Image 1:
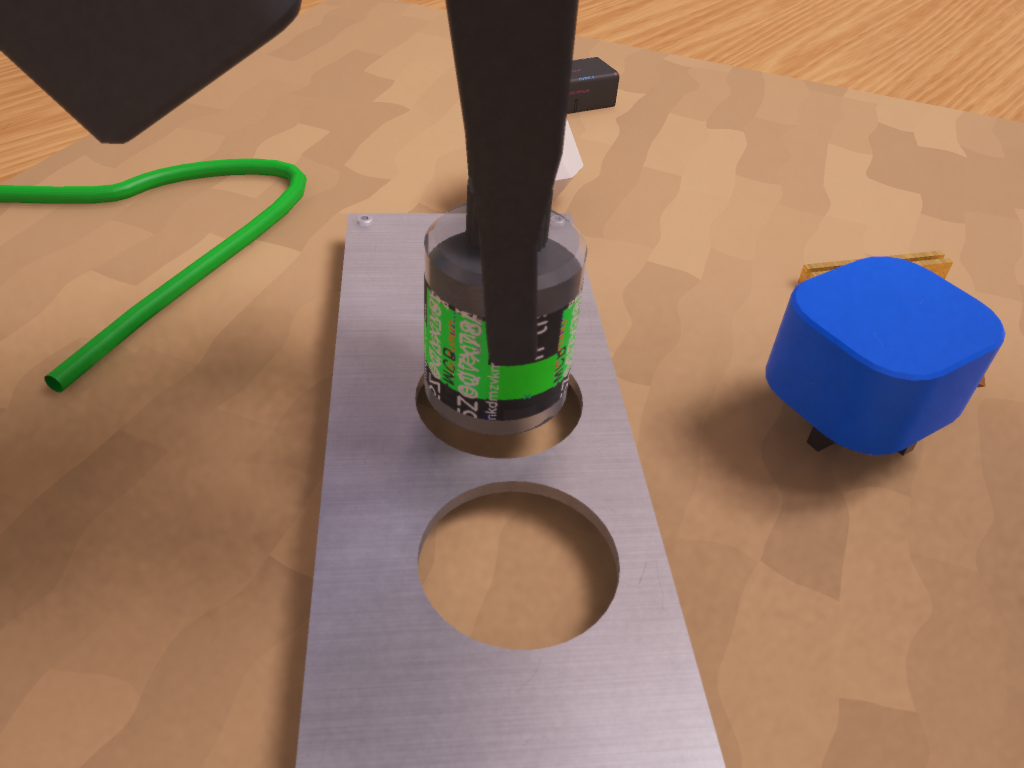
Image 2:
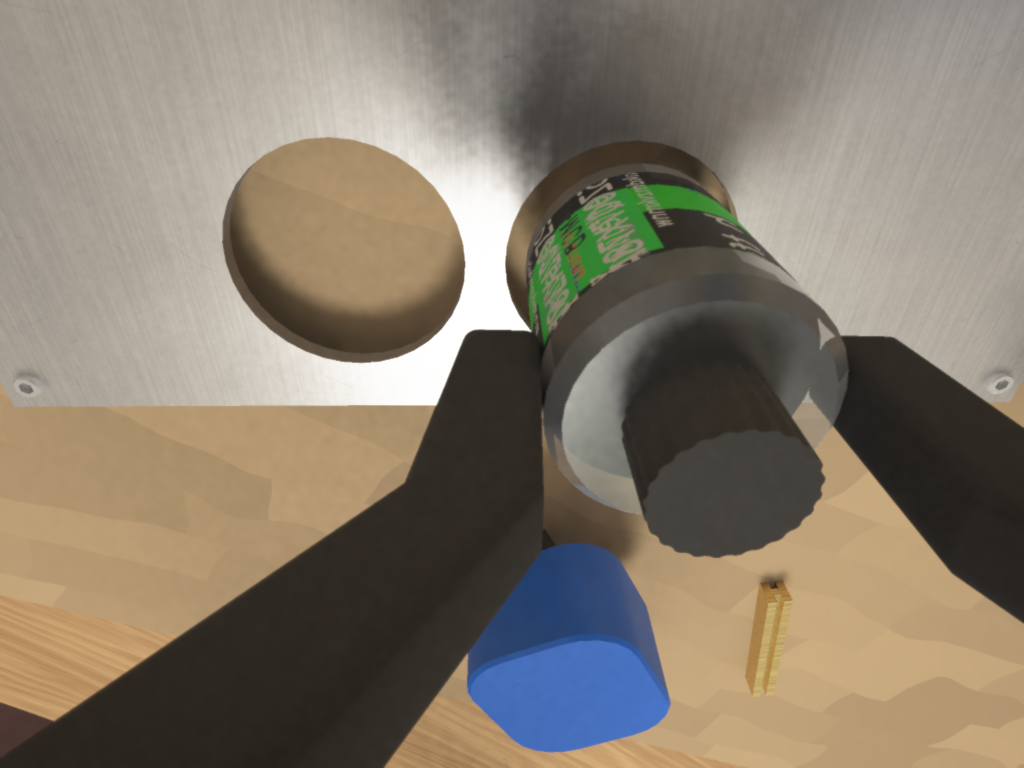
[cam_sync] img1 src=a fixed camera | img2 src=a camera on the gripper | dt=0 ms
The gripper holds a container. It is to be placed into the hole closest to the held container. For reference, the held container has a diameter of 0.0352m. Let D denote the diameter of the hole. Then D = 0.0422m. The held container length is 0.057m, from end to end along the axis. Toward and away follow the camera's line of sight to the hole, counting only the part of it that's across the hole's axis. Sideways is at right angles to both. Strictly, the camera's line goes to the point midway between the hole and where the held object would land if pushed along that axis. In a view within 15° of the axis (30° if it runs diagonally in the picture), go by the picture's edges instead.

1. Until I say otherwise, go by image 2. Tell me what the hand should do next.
It's lined up and straight, so push it straight in.
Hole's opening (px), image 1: (499,396)
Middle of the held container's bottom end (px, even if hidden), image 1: (495,389)
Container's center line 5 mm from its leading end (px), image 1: (496,375)
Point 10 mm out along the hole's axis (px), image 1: (501,366)
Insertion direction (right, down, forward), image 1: [-0.06, 0.74, 0.67]
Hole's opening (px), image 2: (621,264)
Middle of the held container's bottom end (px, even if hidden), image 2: (624,263)
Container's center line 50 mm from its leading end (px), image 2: (711,452)
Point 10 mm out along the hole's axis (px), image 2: (632,288)
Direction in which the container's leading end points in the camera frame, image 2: [-0.03, -0.57, 0.82]
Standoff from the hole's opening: 2.3 mm
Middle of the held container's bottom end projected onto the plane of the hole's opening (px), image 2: (622,258)
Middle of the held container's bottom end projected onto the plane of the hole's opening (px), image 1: (495,396)
